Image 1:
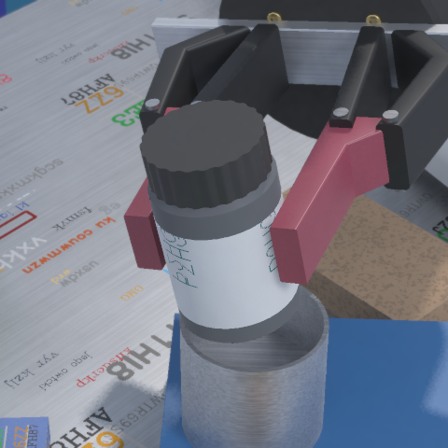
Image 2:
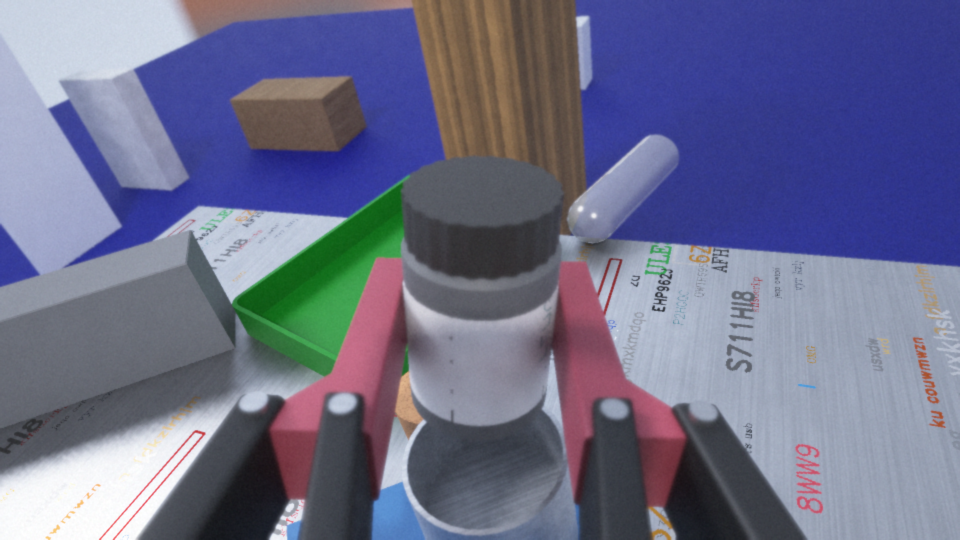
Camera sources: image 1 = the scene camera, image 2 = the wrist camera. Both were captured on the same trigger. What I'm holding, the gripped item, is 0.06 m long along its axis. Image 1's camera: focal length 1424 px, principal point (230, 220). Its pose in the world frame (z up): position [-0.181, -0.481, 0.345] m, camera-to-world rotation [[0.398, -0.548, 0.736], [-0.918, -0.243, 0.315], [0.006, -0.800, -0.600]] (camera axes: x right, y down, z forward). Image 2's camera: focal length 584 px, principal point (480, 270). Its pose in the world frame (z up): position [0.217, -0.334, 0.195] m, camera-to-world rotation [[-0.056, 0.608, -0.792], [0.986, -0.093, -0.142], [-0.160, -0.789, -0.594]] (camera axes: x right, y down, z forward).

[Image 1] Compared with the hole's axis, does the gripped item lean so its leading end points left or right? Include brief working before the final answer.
Leading end at (241, 306)
50 mm back along its center line: (209, 166)
If it were straight, that would be at (243, 165)
The difference has a component of 33.9 px left
At about 3.69 px/mm, that's 33.9 / 3.69 = 9.2 mm
Its top leans asin(9.2 / 50) = 11° that way, so its leading end points right
So: Right
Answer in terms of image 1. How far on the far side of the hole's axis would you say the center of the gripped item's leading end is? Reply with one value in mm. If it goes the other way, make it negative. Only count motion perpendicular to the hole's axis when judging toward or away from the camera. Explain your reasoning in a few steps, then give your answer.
Image 1: leading end at (241, 306), hole at (254, 321)
Image 2: leading end at (478, 392), hole at (484, 454)
Let g be the gap along the axis, d the offset away from image 1's camera, and s the offset to the right in image 1
s ≈ -3.9 mm
In image 1 it looks 4.3 mm out along the axis: 0.76 g + 0.65 d = 4.3
In image 2 it looks 15.7 mm out along the axis: 0.59 g - 0.8 d - 0.1 s = 15.7
Solving: g = 13.5 mm, d = -9.2 mm
So: -9.2
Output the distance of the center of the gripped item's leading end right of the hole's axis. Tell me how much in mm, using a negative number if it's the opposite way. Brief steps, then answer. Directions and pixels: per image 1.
Leading end at (241, 306), hole at (254, 321)
Gap along the axis ≈ 13.6 mm
Pushed straight in, it lands at (241, 341)
Its miss has a component of 12.9 px left
Scale that way ≈ 3.33 px/mm
Offset = 12.9 / 3.33 = 3.9 mm
So: -3.9
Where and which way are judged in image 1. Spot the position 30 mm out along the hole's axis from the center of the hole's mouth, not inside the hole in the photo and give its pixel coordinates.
(255, 242)
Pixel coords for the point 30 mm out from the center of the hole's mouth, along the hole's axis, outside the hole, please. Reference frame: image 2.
(464, 378)
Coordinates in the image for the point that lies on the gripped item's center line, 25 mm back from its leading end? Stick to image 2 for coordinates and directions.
(480, 319)
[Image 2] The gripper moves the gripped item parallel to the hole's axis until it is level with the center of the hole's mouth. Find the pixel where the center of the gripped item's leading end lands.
(486, 424)
